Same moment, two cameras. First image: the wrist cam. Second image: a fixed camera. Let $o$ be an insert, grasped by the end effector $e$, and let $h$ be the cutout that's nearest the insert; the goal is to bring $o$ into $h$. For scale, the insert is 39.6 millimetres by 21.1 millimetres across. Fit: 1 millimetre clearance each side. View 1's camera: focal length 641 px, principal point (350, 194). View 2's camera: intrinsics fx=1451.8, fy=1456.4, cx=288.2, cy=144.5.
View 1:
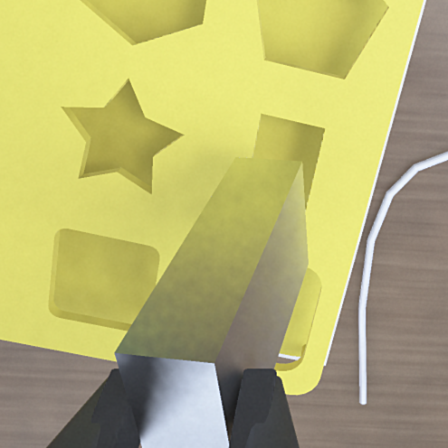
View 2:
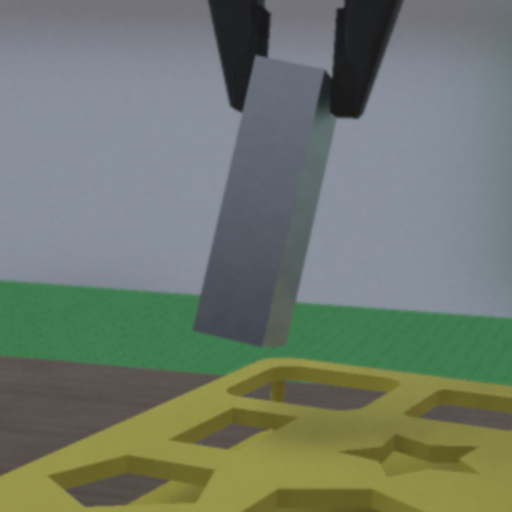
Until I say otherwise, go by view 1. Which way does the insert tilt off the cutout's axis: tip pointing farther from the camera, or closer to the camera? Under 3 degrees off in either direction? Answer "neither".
Closer
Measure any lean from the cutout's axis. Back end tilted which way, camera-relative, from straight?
Away from the camera.
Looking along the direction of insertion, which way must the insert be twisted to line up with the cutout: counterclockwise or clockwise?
clockwise
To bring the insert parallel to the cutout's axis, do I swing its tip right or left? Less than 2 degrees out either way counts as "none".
Left
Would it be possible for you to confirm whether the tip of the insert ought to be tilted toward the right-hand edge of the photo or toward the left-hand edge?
It ought to be tilted toward the left-hand edge.
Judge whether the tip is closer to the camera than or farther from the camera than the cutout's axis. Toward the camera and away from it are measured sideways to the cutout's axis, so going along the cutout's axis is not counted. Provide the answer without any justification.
Farther
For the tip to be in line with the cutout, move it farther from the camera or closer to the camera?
Closer
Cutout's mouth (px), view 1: (281, 175)
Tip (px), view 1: (273, 212)
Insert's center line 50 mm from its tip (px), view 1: (225, 319)
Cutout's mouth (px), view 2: (235, 428)
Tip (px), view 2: (240, 338)
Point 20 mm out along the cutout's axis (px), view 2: (236, 362)
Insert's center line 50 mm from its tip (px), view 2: (277, 176)
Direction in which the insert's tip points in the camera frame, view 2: [-0.22, 0.97, -0.09]
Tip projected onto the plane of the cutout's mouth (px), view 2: (239, 425)
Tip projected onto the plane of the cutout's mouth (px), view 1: (280, 184)
